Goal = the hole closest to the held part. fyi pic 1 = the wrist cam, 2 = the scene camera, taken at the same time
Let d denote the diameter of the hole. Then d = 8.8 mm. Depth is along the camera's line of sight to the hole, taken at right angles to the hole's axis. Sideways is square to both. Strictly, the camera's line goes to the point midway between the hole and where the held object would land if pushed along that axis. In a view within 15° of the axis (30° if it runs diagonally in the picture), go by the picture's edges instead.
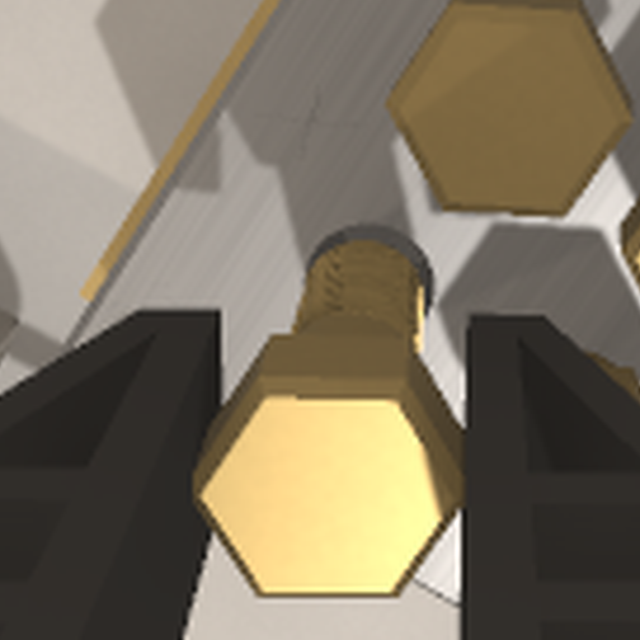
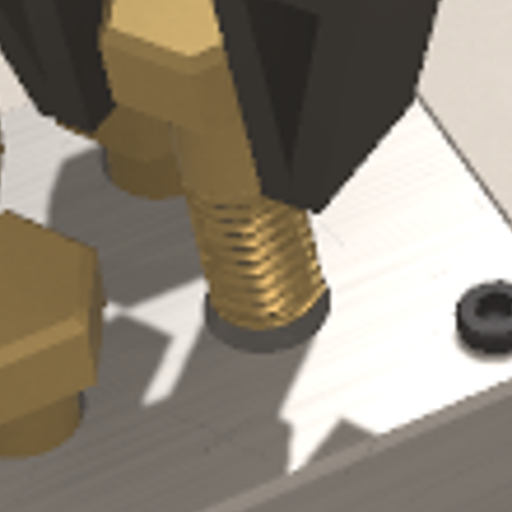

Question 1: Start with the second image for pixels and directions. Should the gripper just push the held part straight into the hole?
No. Swing the held part's tail end 3° right and 3° to the near side, pivoting on its tip. Then push it straight in.
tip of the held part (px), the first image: (364, 293)
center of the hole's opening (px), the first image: (369, 285)
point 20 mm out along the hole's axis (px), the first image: (321, 416)
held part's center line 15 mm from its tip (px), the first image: (347, 390)
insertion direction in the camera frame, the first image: [-0.04, -0.30, 0.95]
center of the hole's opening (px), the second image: (267, 305)
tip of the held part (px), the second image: (266, 290)
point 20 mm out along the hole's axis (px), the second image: (236, 97)
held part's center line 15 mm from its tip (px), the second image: (230, 130)
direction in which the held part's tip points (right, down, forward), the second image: [0.09, 0.63, 0.77]
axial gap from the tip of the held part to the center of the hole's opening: 1.5 mm
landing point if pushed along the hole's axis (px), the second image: (268, 305)
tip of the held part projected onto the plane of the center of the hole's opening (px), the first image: (367, 285)
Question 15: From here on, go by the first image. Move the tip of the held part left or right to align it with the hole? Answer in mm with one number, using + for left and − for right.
-0.1
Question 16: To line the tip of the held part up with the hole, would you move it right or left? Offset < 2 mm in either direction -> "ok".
ok
